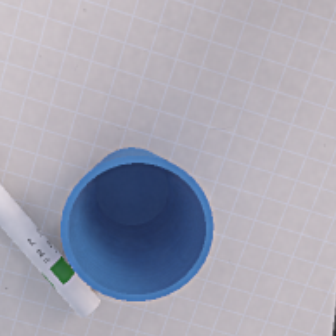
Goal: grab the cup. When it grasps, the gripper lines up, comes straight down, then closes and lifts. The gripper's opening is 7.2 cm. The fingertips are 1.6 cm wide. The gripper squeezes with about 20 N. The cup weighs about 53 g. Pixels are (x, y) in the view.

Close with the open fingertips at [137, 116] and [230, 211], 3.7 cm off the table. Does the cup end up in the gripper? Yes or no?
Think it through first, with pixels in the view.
Way in: clear.
The fingers overlap it by 4.4 cm from their tips.
They meet a corner or a slope.
That's too steep for friction to hold.
Answer: No
